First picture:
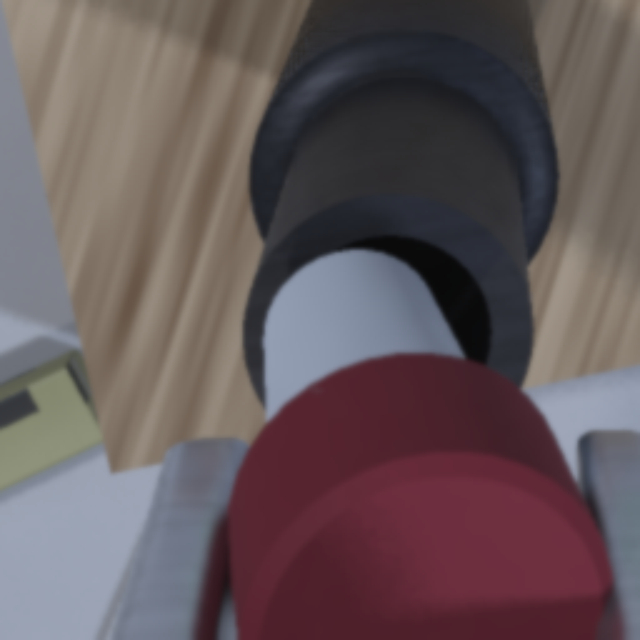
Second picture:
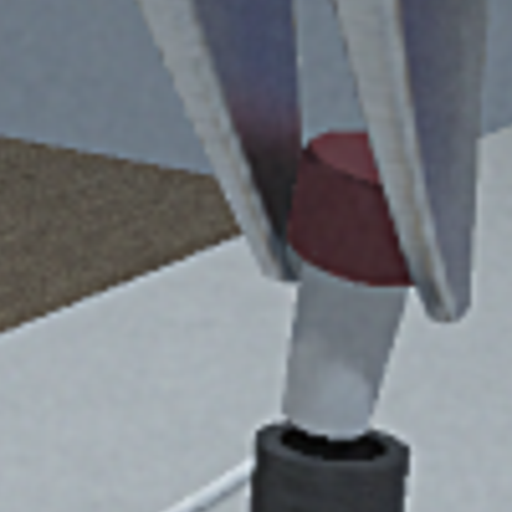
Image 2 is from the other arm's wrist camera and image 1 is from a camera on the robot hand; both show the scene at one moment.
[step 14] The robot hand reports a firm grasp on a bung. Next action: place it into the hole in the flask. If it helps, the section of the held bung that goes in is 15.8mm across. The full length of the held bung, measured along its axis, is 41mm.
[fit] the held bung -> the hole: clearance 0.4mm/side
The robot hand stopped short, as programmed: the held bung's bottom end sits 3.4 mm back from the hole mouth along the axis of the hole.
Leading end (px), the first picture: (351,331)
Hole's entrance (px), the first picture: (389,334)
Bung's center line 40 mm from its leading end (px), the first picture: (432,631)
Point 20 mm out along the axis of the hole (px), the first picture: (378,439)
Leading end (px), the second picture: (325,415)
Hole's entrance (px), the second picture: (333,443)
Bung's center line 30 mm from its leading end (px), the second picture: (366,228)
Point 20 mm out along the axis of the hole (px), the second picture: (346,312)
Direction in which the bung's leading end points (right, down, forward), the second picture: [-0.23, 0.81, 0.54]
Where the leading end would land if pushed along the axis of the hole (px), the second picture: (323,437)
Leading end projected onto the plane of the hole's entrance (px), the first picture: (353,316)
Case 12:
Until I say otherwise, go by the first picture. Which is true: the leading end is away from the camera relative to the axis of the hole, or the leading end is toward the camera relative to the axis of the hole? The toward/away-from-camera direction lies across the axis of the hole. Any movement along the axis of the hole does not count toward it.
Toward
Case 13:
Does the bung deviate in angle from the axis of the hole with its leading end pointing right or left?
Left
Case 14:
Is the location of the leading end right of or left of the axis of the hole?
Left
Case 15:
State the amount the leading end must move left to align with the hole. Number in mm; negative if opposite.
-3.0
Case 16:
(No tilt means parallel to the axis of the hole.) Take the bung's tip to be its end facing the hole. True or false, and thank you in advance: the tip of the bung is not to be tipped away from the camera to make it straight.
False
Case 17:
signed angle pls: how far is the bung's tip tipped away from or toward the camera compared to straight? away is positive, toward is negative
-4°
